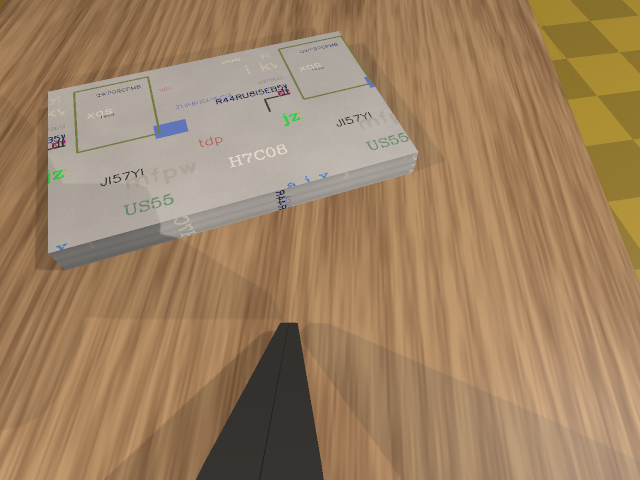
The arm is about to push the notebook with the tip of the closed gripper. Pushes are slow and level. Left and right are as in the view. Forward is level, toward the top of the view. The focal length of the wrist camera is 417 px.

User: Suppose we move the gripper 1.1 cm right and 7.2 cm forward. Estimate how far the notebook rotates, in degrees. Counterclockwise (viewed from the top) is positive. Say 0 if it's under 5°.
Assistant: 11
